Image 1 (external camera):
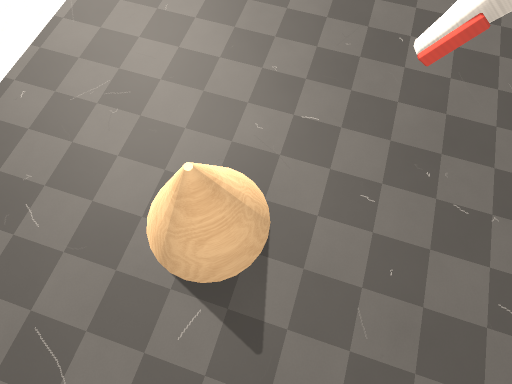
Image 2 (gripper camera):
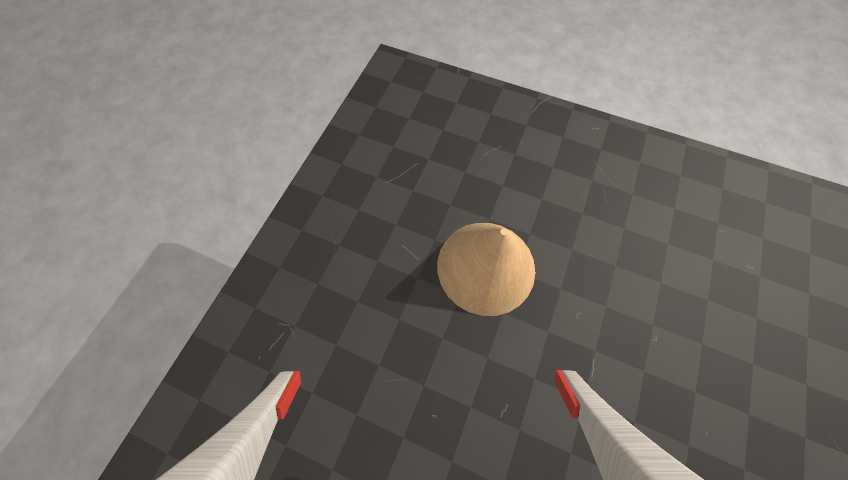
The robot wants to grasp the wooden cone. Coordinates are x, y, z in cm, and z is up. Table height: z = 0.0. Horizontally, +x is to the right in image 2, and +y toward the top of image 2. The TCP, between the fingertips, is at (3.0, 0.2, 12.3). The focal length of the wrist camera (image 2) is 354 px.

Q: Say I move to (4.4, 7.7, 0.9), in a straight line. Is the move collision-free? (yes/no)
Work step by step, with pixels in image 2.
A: Path of the gripper's tip: (427, 375) to (445, 273)
Height above the table: 12.3 cm to 0.9 cm
After 11.5 cm, a finger hits the wooden cone at (515, 279).
Answer: no

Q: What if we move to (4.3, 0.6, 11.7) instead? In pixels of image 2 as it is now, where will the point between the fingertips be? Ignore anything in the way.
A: (458, 364)

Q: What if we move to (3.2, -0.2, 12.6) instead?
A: (430, 387)

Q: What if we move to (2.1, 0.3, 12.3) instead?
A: (404, 372)
